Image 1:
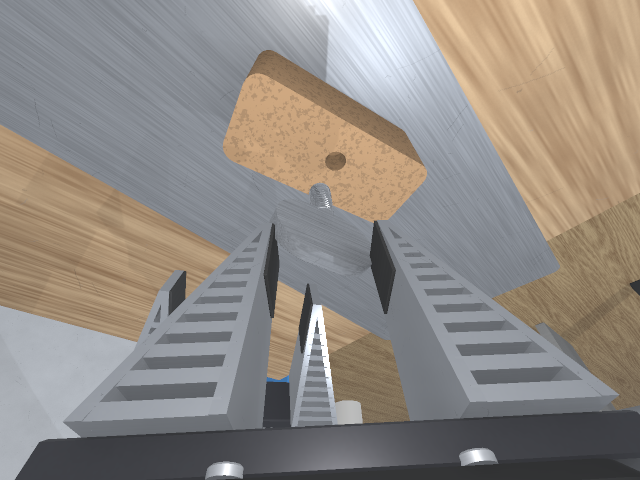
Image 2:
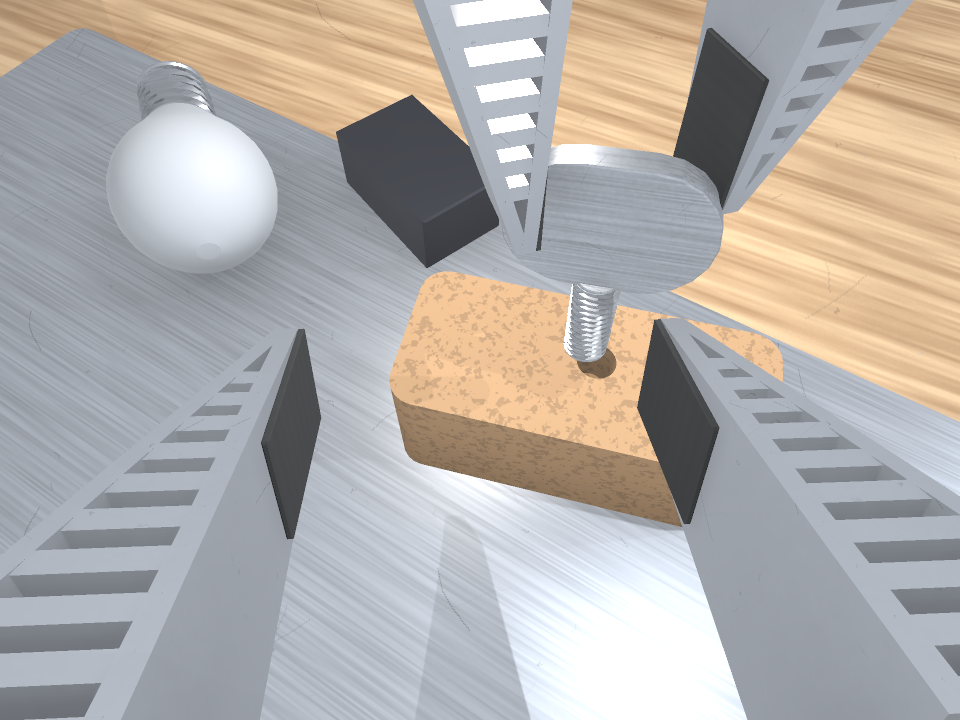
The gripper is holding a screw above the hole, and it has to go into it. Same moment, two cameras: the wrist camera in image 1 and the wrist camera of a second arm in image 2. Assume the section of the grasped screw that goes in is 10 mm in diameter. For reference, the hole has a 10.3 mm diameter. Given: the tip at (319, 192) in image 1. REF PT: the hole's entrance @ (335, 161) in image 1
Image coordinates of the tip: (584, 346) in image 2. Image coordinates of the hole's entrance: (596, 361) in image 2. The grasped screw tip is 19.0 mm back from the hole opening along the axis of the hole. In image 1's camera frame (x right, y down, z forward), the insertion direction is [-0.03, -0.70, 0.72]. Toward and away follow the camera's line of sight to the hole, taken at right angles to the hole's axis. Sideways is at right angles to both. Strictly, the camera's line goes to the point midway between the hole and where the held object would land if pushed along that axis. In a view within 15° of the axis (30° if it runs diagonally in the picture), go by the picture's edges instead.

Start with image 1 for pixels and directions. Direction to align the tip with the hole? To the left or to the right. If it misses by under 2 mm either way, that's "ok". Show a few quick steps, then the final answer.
Tip at (319, 192), hole at (335, 161)
Gap along the axis ≈ 19.0 mm
Pushed straight in, it lands at (318, 170)
Its miss has a component of 17.6 px to the left
Scale that way ≈ 2.0 px/mm
Offset = 17.6 / 2.0 = 8.8 mm
=> Right
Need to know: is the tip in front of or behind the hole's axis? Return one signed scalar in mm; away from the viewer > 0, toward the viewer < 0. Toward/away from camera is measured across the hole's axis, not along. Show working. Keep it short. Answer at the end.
Image 1: tip at (319, 192), hole at (335, 161)
Image 2: tip at (584, 346), hole at (596, 361)
Let g be the gap along the axis, d the offset away from image 1's camera, and s the offset to the right in image 1
s ≈ -8.8 mm
In image 1 it looks 12.4 mm out along the axis: 0.49 g + 0.87 d + 0.05 s = 12.4
In image 2 it looks 2.3 mm out along the axis: 0.52 g - 0.62 d + 0.58 s = 2.3
Solving: g = 19.0 mm, d = 4.0 mm
=> 4.0
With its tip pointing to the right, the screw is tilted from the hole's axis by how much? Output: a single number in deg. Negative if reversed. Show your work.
Tip at (319, 192)
30 mm back along its center line: (323, 228)
If it were straight, that would be at (322, 237)
The difference has a component of 2.3 px to the right
At about 2.65 px/mm, that's 2.3 / 2.65 = 0.9 mm
Its rear end leans asin(0.9 / 30) = 2° that way, so its tip points to the left
=> -2
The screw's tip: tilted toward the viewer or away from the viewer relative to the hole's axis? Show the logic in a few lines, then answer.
If it were straight, the screw would be seen about 35° from end-on
It's seen about 26° from end-on
Its rear end leans 35 - 26 = 9° toward the viewer, so its tip points away from the viewer
=> Away
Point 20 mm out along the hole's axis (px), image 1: (338, 183)
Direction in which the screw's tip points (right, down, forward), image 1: [-0.04, -0.58, 0.81]
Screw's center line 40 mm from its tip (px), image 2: (612, 204)
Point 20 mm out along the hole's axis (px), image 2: (611, 318)
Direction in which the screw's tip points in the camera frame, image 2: [0.02, 0.61, 0.79]
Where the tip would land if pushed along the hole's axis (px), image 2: (572, 384)
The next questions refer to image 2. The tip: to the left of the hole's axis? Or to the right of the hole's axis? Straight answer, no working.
Left
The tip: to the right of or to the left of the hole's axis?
Left
